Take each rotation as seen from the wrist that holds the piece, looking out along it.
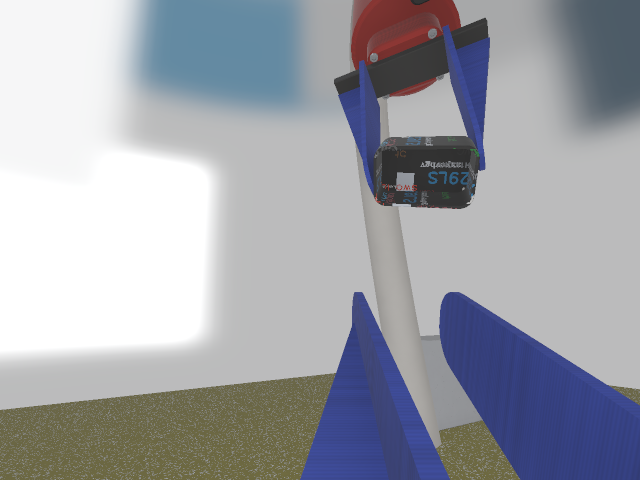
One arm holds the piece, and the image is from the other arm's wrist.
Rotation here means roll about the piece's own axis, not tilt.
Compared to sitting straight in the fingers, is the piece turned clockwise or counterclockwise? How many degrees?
16.2° counterclockwise
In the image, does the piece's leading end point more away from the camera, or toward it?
Toward
